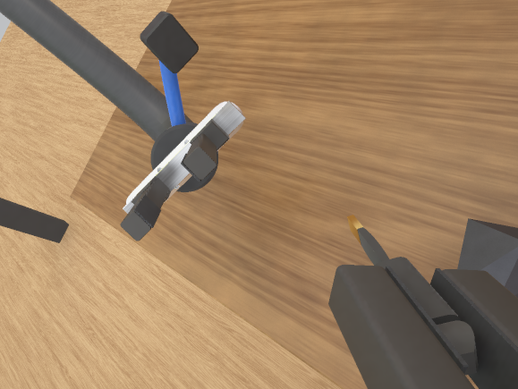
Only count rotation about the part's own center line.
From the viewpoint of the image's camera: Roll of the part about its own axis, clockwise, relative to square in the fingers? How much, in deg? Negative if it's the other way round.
-23.0
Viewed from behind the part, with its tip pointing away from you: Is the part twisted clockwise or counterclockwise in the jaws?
counterclockwise
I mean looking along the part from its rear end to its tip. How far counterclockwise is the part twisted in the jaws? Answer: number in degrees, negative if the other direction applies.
+23.0
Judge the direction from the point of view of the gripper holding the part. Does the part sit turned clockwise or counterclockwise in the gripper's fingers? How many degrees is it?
counterclockwise, 23.0 degrees
